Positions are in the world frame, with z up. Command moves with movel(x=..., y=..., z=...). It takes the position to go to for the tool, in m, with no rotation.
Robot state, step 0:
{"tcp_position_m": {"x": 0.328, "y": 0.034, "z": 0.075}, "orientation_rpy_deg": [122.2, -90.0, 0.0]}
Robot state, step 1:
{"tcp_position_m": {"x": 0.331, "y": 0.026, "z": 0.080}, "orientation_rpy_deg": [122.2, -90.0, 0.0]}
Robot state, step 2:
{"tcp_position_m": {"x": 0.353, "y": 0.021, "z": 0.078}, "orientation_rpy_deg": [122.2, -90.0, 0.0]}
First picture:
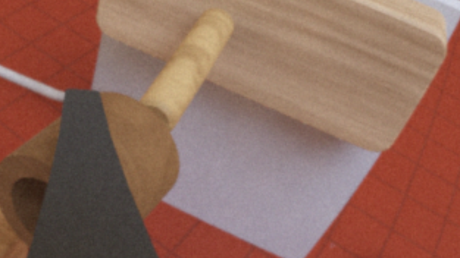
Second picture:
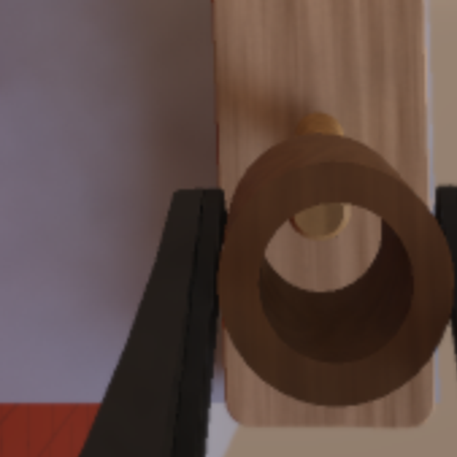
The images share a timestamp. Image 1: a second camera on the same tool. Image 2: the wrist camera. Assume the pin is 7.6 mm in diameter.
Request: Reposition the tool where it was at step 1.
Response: movel(x=0.331, y=0.026, z=0.080)
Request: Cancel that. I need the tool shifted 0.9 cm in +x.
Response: movel(x=0.362, y=0.021, z=0.078)
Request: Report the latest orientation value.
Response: [122.2, -90.0, 0.0]
